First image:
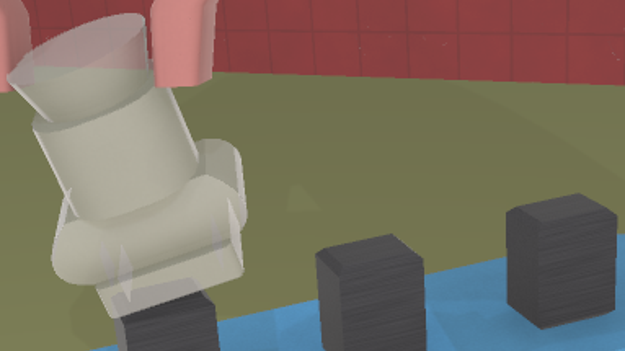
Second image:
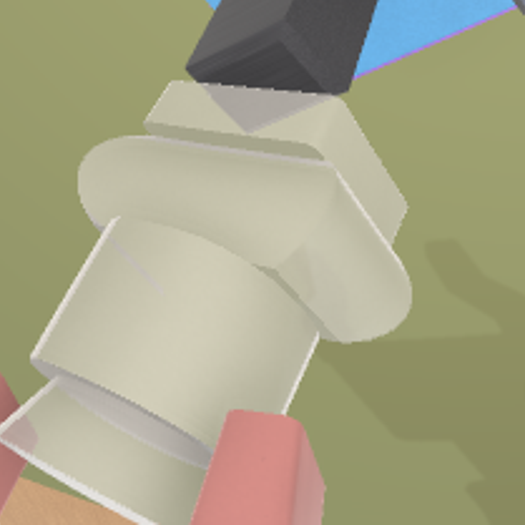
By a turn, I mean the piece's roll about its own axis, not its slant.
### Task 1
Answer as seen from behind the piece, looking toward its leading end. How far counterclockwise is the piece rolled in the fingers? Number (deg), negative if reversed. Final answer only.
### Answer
13.3
